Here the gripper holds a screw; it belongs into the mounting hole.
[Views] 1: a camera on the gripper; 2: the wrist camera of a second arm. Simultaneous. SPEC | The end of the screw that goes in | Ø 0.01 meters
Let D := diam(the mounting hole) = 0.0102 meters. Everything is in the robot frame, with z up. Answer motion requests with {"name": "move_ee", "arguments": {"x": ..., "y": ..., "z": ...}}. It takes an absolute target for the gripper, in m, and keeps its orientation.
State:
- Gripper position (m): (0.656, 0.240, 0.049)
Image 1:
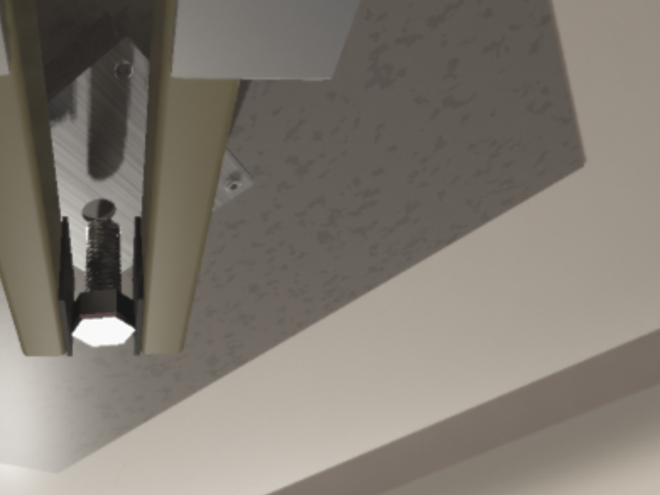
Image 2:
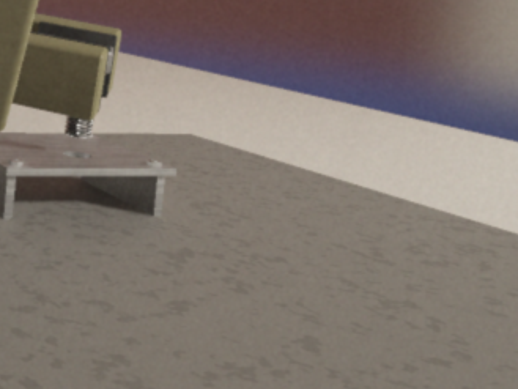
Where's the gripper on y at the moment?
0.240 m
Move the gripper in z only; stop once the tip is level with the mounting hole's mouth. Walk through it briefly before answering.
Now at (0.656, 0.240, 0.049)
Move by (0.000, 0.000, -0.008)
x: 0.656 + 0.000 = 0.656
y: 0.240 + 0.000 = 0.240
z: 0.049 - 0.008 = 0.041
Answer: {"name": "move_ee", "arguments": {"x": 0.656, "y": 0.240, "z": 0.041}}
